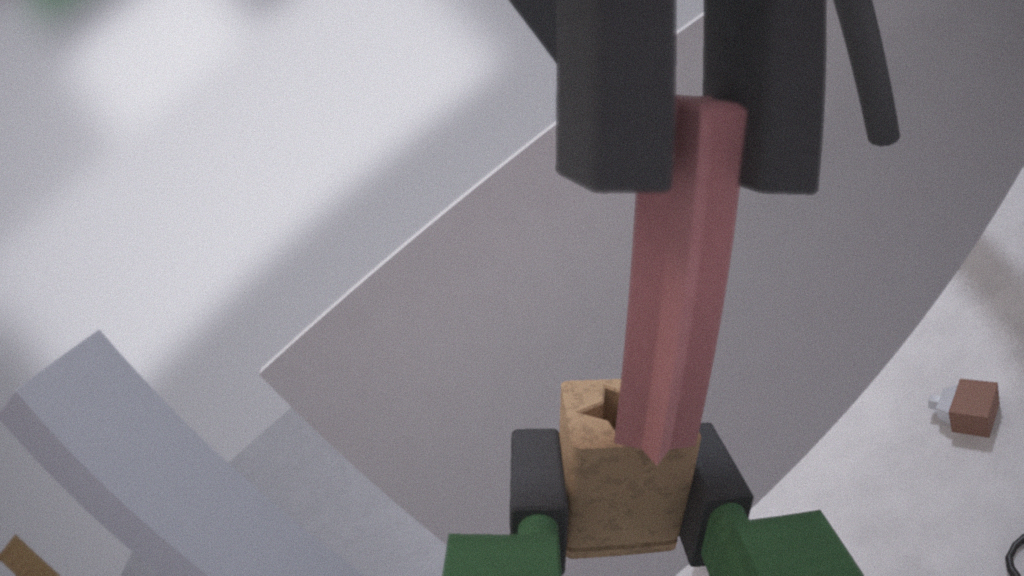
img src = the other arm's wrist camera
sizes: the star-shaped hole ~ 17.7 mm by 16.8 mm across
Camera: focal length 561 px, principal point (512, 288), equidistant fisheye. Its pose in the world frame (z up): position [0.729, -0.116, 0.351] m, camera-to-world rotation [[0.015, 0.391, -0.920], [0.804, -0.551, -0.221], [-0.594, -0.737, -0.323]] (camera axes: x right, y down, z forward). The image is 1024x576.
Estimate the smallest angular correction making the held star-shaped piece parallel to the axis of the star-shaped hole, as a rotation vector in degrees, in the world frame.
[-1, -3, 2]
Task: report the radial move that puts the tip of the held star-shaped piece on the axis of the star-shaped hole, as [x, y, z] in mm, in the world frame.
[-11.3, -2.1, 1.2]
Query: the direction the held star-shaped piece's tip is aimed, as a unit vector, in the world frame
[-0.06, -0.58, -0.82]
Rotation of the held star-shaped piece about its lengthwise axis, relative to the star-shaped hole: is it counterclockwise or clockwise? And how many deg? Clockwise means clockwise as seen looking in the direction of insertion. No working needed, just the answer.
Counterclockwise, 8 degrees
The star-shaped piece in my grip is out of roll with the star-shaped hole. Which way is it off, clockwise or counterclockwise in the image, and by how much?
Counterclockwise, by 8°.
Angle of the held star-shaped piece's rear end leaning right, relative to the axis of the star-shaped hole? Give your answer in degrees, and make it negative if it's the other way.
+1
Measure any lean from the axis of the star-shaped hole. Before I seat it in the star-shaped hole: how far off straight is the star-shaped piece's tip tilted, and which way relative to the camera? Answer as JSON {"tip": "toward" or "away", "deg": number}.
{"tip": "away", "deg": 4}
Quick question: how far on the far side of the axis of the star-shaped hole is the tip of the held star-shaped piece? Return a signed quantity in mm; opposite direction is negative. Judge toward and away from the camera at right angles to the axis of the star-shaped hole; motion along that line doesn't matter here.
-10.2
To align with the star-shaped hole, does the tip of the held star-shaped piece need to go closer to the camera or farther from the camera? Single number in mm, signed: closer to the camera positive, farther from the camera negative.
-10.2
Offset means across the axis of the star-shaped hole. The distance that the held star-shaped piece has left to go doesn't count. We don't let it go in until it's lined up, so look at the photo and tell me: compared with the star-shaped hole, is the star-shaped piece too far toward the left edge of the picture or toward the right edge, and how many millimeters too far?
Toward the right edge, 5.5 mm
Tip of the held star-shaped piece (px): (653, 439)
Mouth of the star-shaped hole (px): (627, 409)
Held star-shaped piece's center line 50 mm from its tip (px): (688, 147)
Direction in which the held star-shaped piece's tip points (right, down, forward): [0.02, 0.90, 0.44]
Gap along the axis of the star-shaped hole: 1.2 mm
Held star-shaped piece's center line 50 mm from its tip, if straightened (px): (684, 142)
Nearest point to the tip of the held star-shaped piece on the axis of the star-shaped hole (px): (628, 404)
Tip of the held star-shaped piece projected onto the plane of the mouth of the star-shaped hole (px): (653, 444)
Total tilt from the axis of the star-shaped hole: 4 degrees
